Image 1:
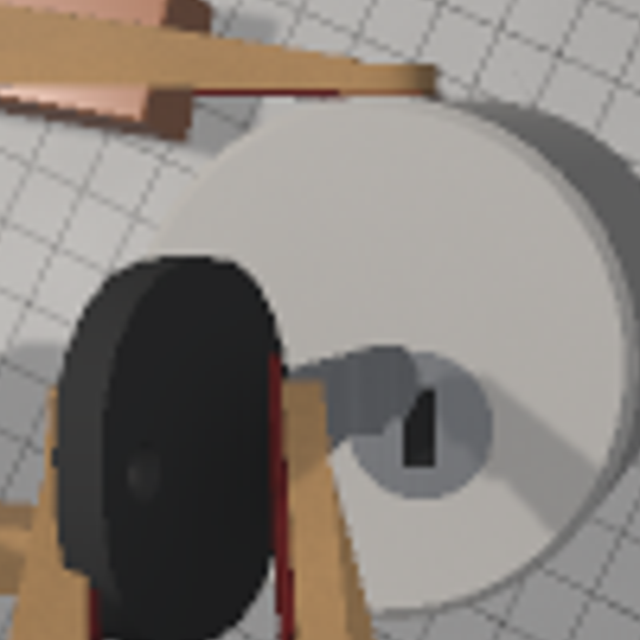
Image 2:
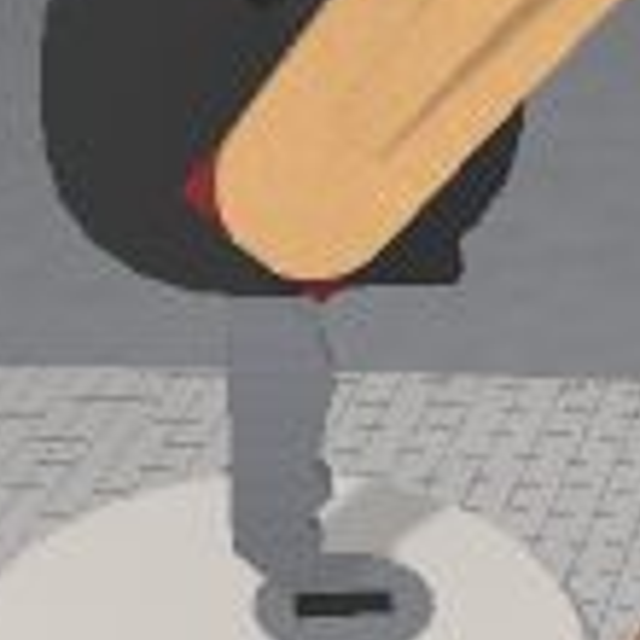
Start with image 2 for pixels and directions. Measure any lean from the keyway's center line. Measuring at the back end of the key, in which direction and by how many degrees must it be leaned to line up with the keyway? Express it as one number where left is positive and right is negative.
+1.8°
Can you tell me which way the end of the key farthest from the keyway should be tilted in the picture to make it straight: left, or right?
Left
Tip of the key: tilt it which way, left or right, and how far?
1.8° to the right
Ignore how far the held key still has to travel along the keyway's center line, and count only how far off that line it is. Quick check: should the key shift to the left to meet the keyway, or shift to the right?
It should shift to the right.
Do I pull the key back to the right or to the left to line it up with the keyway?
right
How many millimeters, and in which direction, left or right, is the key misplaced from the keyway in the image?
4 mm, left
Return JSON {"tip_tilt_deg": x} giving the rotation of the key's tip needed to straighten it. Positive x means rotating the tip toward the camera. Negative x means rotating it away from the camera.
{"tip_tilt_deg": 10.9}
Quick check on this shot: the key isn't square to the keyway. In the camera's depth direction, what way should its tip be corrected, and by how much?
Toward the camera, 10.9°
